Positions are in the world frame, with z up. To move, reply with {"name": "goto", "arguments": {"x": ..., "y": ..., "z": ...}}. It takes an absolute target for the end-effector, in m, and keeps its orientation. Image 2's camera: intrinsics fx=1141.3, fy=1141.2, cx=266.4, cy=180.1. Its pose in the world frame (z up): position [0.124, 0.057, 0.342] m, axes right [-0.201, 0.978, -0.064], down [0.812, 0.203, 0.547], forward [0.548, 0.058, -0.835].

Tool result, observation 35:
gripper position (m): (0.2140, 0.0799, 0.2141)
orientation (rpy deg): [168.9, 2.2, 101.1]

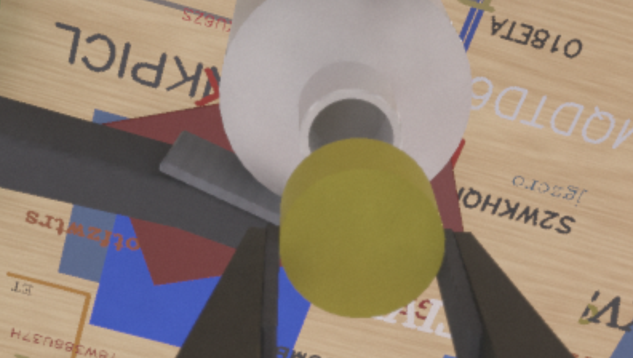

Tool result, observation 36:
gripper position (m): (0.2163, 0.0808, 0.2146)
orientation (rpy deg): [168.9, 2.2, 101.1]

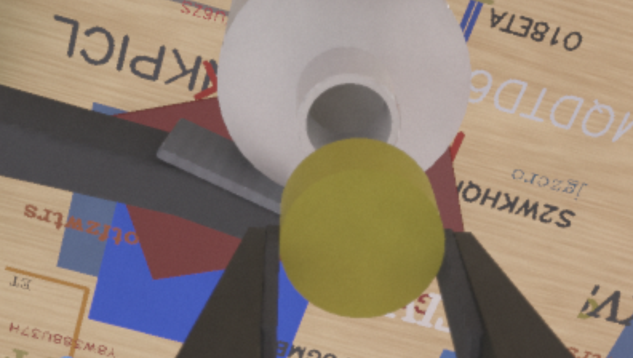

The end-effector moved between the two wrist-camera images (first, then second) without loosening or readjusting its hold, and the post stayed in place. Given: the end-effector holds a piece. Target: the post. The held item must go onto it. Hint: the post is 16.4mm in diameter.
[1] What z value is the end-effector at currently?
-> 0.2146 m

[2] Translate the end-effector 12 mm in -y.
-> {"name": "goto", "arguments": {"x": 0.2163, "y": 0.0688, "z": 0.2146}}

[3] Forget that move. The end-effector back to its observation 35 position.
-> {"name": "goto", "arguments": {"x": 0.2140, "y": 0.0799, "z": 0.2141}}

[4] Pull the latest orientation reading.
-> [168.9, 2.2, 101.1]
